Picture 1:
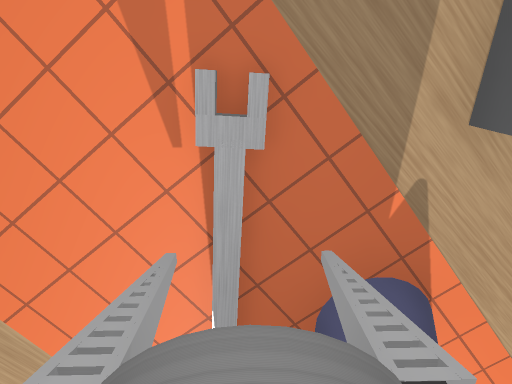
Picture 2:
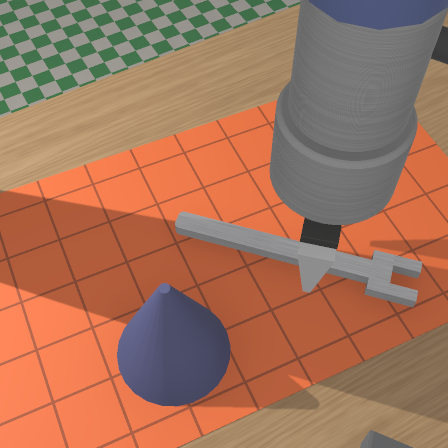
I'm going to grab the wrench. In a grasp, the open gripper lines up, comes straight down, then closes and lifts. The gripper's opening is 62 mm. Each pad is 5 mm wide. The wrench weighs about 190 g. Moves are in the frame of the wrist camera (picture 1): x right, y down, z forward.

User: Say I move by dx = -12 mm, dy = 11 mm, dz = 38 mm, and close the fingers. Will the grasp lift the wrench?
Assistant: Yes.
